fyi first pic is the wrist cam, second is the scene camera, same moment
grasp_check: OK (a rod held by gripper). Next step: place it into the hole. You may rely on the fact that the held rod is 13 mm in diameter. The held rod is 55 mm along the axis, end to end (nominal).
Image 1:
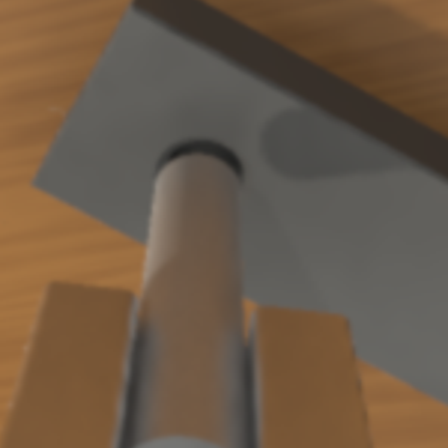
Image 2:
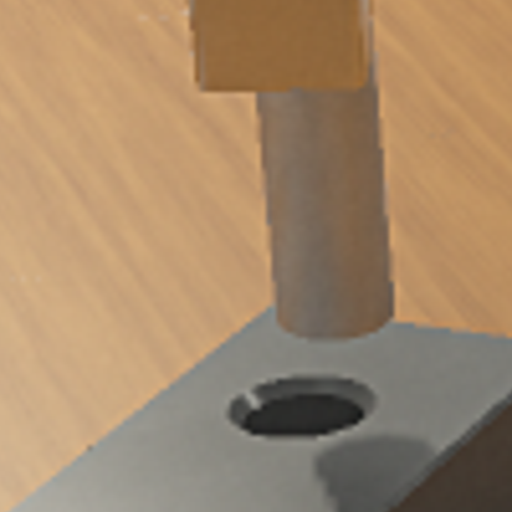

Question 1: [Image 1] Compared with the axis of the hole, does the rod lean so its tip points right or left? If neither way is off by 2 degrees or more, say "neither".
left
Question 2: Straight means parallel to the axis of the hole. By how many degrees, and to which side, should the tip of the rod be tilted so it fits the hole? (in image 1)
4° to the right
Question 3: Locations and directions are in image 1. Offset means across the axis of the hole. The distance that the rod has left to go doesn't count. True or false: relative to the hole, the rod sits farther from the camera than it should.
False
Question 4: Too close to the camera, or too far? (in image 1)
Too close.
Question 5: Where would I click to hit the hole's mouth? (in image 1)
(203, 180)
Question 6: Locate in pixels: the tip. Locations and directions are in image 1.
(197, 191)
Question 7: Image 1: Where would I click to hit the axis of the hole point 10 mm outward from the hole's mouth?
(197, 213)
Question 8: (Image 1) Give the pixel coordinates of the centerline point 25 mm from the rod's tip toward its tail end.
(192, 293)
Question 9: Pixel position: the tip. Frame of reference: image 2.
(335, 313)
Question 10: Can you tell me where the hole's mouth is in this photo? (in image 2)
(302, 406)
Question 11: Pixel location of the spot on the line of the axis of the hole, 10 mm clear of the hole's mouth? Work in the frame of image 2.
(293, 323)
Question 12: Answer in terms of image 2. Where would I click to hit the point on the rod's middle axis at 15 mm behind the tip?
(324, 188)
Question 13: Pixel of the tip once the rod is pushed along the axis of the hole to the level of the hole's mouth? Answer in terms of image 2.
(344, 403)
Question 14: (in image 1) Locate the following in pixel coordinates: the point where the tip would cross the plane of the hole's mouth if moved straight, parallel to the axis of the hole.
(204, 155)
